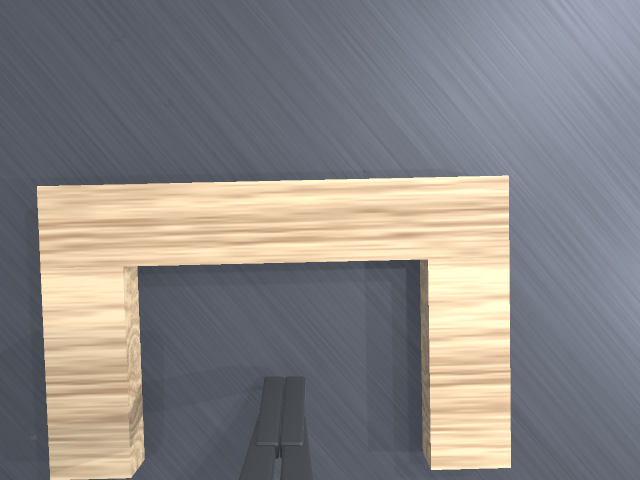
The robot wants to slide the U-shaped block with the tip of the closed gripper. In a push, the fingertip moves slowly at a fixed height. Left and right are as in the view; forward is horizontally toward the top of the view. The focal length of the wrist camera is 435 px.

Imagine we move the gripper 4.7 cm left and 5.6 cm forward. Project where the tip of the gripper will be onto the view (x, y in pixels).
[138, 209]

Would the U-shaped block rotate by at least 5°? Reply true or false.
true
